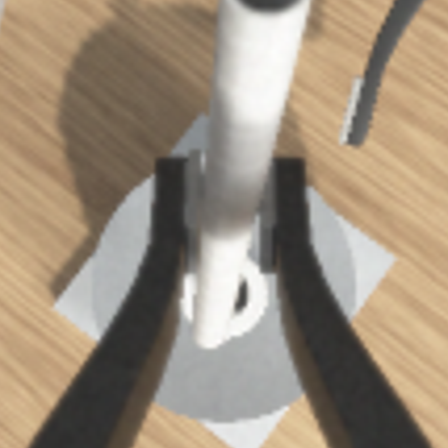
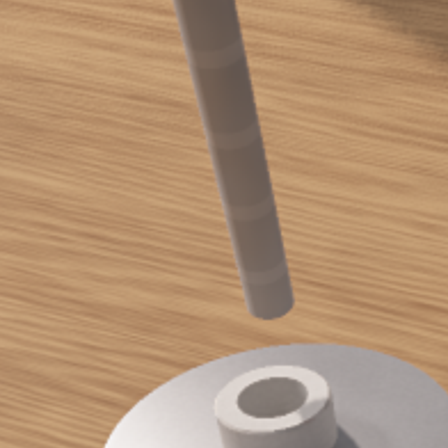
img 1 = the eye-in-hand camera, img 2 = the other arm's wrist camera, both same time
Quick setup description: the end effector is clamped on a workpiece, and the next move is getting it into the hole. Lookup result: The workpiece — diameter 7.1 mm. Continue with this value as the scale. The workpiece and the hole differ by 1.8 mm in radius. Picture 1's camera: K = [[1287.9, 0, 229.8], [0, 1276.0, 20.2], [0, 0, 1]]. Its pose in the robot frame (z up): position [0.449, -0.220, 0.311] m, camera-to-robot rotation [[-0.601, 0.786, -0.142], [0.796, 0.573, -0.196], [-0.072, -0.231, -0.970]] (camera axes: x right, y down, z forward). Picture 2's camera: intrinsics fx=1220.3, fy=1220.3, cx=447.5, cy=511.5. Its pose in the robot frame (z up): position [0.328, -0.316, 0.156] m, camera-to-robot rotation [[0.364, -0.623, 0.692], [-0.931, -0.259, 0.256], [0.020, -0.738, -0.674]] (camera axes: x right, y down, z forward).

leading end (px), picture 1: x=209, y=329
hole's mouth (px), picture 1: x=223, y=293
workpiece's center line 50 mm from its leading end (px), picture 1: x=217, y=277
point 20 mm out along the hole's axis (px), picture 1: x=222, y=296
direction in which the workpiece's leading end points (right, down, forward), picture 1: [-0.04, 0.39, 0.92]
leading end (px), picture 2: x=270, y=302
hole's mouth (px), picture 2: x=272, y=397
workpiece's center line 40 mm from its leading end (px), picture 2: x=217, y=61
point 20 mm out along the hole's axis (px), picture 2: x=250, y=279
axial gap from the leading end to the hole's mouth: 12 mm
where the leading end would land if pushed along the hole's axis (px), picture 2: x=282, y=370
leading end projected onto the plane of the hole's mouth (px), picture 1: x=210, y=325
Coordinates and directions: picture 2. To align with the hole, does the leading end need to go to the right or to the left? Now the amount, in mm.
left, 2 mm
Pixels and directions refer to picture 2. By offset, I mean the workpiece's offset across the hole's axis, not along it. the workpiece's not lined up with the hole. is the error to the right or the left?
to the right
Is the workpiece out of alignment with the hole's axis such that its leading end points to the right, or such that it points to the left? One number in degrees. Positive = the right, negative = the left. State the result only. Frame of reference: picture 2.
2
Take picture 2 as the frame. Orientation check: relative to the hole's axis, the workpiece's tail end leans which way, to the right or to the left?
left
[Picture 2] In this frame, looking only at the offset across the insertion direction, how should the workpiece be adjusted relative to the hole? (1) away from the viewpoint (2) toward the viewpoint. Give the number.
2
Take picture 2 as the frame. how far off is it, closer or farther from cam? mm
farther, 7 mm
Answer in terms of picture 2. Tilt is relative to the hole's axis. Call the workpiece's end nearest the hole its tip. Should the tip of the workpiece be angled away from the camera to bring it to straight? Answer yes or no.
no
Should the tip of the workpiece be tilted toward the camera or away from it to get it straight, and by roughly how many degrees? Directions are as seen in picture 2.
Toward the camera, 13°
